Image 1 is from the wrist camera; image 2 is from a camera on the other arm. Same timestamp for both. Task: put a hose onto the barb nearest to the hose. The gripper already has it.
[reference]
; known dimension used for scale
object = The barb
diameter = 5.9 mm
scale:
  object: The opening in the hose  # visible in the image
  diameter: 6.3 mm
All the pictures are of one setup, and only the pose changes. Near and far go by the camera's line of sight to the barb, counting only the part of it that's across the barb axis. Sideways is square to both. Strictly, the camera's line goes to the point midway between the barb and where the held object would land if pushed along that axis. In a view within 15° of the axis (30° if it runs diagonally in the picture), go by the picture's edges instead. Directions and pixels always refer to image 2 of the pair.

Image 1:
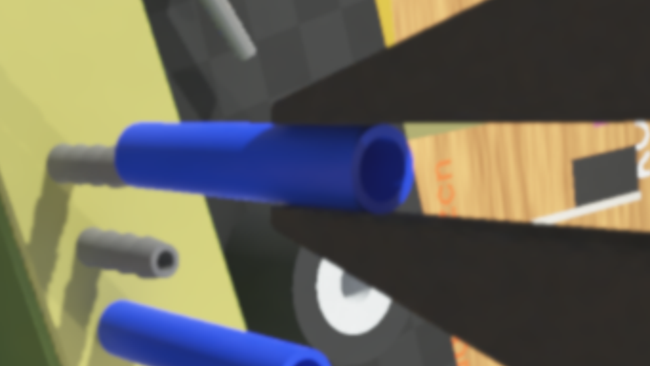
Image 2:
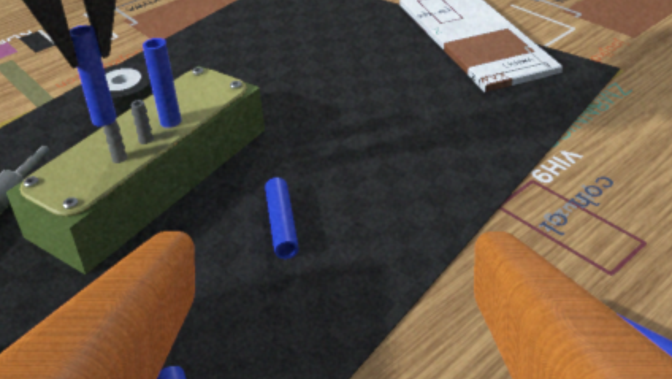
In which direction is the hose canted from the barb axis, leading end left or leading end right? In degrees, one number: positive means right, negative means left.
0
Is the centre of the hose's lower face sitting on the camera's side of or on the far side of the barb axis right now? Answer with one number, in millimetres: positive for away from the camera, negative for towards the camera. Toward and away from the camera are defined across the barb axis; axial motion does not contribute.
-1.0
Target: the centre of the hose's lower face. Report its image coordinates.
(104, 120)
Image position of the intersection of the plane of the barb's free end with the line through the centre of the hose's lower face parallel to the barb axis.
(105, 124)
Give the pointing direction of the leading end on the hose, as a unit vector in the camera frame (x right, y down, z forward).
[0.06, 0.84, 0.54]

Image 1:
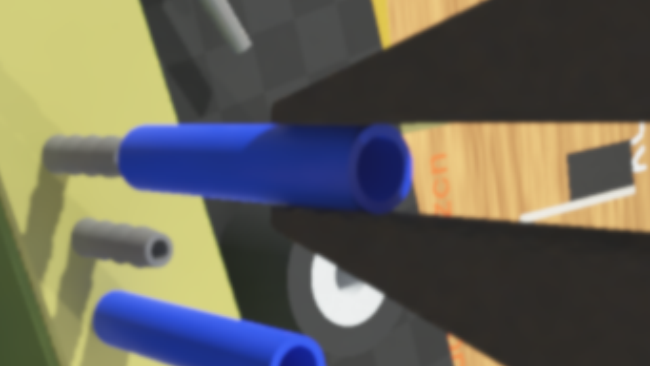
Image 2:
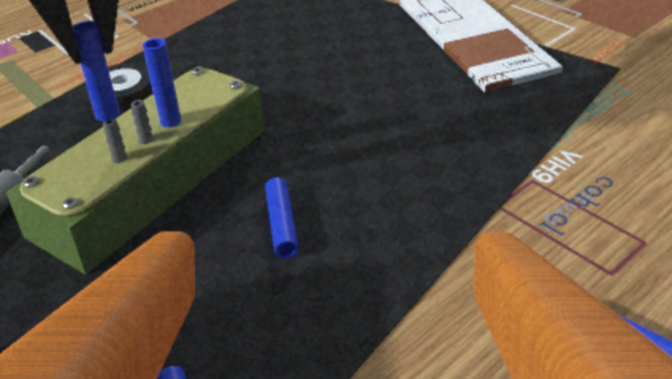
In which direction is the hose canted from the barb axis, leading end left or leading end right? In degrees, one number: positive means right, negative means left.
0
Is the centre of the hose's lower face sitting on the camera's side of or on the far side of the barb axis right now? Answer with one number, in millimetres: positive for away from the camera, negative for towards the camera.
0.0
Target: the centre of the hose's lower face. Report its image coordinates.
(107, 114)
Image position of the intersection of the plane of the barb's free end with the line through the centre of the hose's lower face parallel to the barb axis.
(109, 121)
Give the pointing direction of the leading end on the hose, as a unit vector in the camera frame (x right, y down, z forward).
[0.06, 0.83, 0.56]
